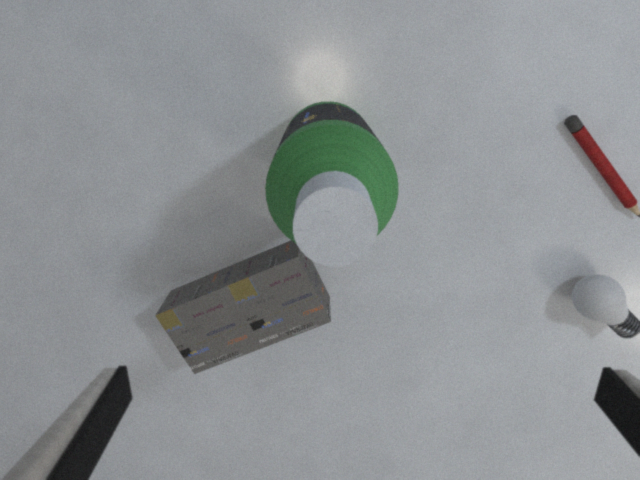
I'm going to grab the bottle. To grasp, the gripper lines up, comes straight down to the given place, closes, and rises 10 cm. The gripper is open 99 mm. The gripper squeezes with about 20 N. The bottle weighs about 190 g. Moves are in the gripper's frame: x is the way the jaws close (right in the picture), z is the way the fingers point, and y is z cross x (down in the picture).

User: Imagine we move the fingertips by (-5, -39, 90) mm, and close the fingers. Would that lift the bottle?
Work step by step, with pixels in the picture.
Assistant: Open fingertips: (196, 130) and (469, 132)
Their height above the table: 113 mm
Way in: clear.
Between the pads: nothing. They close 5 mm to the side of it.
Answer: No
